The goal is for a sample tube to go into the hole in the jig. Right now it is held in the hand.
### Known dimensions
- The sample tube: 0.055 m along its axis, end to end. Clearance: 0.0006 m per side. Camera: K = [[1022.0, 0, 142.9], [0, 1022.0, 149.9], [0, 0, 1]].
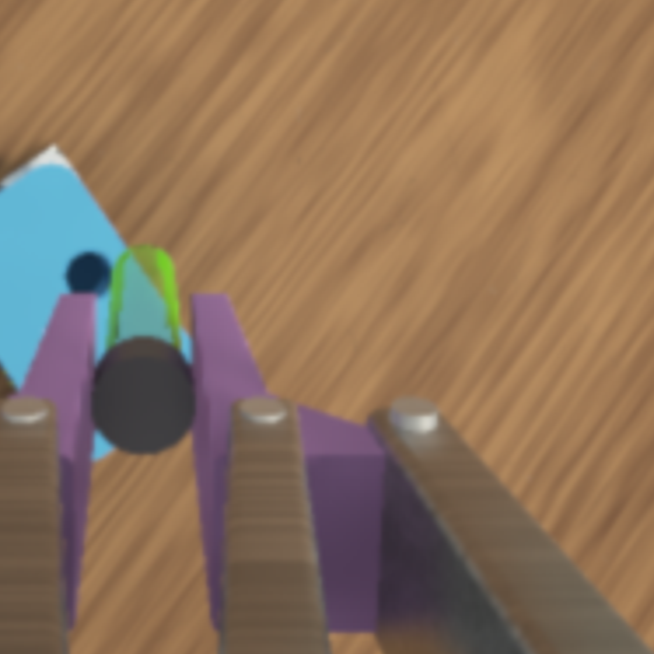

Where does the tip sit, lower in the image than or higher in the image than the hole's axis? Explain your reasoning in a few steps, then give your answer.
Tip at (143, 273), hole at (89, 276)
Gap along the axis ≈ 86.1 mm
Pushed straight in, it lands at (95, 260)
Its miss has a component of 15.9 px toward the top of the picture
Scale that way ≈ 3.8 px/mm
Offset = 15.9 / 3.8 = 4.2 mm
Answer: higher
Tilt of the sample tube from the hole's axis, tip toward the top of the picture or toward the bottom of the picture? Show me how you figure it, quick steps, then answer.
Tip at (143, 273)
50 mm back along its center line: (143, 388)
If it were straight, that would be at (198, 289)
The difference has a component of 100.6 px toward the bottom of the picture
At about 7.55 px/mm, that's 100.6 / 7.55 = 13.3 mm
Its rear end leans asin(13.3 / 50) = 15° that way, so its tip points toward the top of the picture
Answer: up
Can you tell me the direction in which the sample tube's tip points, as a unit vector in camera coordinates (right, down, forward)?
[0.00, -0.19, 0.98]
